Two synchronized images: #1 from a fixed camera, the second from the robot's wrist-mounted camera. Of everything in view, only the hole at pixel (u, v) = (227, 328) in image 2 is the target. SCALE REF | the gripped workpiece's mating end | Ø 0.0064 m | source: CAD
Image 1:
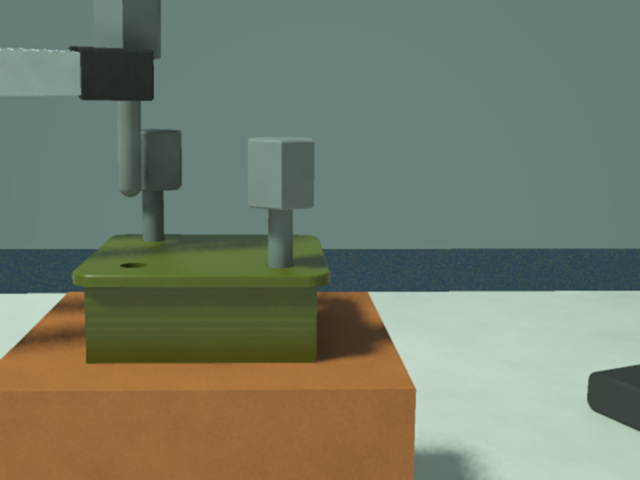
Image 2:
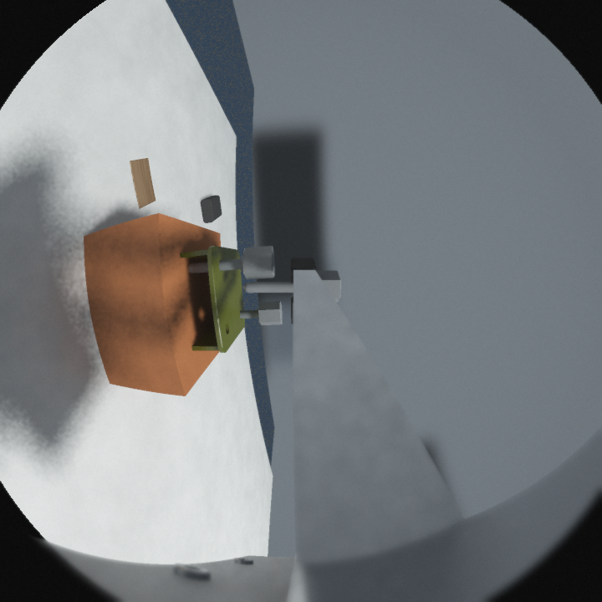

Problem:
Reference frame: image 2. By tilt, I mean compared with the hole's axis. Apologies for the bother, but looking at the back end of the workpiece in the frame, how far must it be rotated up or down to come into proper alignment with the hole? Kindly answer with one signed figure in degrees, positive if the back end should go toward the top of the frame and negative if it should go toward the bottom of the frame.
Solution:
+3°
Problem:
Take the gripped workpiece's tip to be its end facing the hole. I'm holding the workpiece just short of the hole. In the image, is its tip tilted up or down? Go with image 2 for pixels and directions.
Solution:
Up
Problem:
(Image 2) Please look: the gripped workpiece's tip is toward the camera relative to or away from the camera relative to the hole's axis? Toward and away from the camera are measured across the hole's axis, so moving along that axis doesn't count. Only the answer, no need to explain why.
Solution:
toward
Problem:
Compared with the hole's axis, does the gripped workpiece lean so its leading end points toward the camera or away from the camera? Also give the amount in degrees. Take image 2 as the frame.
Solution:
toward, 1 degree
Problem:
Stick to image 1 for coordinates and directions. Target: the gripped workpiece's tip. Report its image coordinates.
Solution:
(130, 196)
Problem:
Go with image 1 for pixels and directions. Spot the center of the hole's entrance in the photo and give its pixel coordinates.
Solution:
(133, 265)
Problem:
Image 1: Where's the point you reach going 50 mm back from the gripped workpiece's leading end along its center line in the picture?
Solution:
(128, 15)
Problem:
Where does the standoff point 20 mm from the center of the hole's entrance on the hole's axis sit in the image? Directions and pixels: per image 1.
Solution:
(132, 188)
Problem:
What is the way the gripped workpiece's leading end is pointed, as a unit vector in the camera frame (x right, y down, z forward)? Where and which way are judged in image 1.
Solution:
[-0.03, 0.98, 0.21]
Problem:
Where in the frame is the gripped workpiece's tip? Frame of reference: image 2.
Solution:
(243, 287)
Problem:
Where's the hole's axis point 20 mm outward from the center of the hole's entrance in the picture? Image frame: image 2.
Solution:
(257, 327)
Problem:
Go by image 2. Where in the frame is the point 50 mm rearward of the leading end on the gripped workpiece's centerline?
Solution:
(328, 286)
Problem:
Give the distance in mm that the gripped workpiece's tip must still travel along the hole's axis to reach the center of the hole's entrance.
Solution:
15 mm
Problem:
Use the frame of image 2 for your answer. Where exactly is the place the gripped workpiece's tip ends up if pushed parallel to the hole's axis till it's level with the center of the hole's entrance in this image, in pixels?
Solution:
(220, 288)
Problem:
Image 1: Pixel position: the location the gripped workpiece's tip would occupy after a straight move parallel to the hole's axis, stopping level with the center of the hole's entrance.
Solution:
(131, 247)
